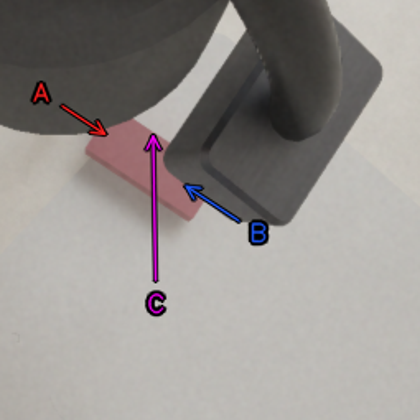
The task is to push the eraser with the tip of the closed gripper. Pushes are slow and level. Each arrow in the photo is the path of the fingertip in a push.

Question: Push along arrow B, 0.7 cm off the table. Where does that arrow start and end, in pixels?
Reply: From (239, 220) to (186, 186)

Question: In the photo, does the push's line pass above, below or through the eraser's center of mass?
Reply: Through it

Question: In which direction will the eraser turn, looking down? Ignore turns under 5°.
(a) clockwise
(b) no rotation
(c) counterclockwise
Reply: b
